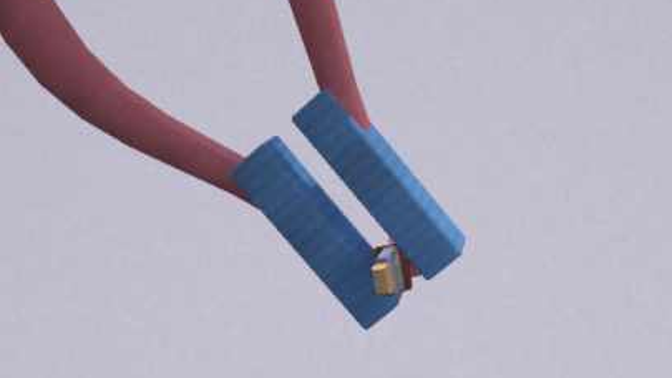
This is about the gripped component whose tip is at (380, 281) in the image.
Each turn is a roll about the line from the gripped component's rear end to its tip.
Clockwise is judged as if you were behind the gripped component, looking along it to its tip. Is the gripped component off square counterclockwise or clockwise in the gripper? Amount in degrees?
counterclockwise, 28.7°

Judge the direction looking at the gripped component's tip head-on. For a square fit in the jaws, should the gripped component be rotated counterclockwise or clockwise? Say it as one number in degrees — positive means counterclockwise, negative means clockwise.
+28.7
